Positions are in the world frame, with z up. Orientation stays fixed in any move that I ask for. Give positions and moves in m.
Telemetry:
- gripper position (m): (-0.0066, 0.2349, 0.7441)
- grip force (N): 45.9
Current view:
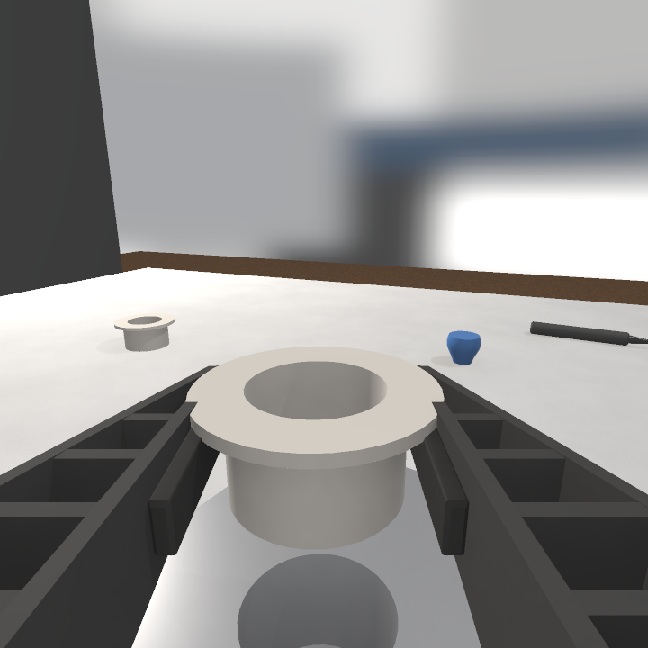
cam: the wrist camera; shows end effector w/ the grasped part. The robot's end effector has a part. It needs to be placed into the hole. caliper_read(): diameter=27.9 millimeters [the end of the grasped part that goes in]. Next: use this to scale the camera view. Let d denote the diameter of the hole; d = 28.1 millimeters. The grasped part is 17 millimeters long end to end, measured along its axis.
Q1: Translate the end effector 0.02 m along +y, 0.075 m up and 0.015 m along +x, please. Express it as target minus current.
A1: (0.0150, 0.0200, 0.0750)
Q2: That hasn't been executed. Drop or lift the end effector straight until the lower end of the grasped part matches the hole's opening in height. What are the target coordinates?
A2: (-0.0066, 0.2349, 0.7181)
